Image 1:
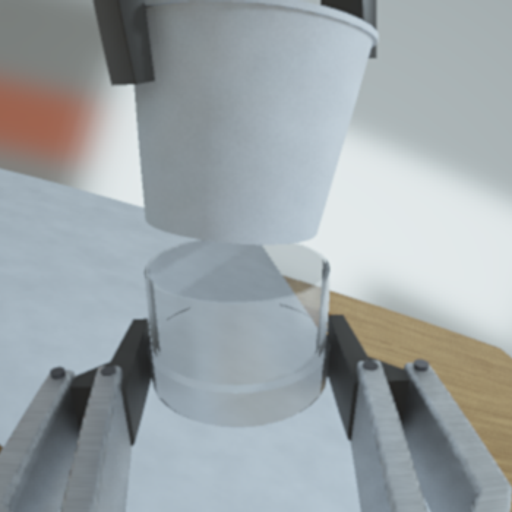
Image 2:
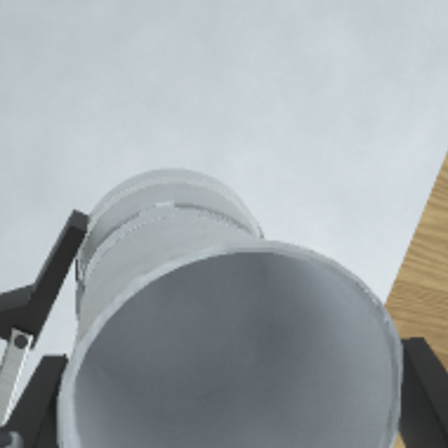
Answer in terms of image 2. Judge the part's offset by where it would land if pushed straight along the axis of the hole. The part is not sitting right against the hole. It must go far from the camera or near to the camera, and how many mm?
Far from the camera, by 3 mm.
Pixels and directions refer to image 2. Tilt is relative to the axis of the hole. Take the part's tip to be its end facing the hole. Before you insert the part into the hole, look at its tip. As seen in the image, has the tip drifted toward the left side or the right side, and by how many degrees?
The left side, 8 degrees
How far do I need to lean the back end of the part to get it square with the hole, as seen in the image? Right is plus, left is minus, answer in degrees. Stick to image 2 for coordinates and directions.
-8°
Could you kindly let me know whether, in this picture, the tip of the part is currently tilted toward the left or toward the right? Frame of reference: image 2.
The tip is tilted toward the left.
